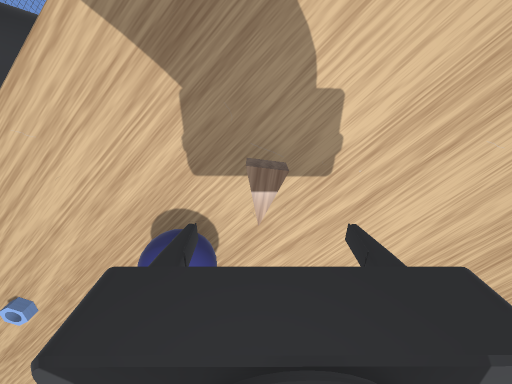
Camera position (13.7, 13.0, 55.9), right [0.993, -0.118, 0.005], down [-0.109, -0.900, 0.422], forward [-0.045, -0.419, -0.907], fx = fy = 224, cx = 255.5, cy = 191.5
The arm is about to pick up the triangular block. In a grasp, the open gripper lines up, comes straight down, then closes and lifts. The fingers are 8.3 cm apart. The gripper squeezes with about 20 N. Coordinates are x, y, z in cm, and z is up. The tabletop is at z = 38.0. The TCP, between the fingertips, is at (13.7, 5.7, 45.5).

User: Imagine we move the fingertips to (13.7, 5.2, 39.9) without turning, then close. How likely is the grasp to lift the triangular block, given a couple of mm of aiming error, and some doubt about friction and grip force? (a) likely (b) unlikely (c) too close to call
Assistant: c
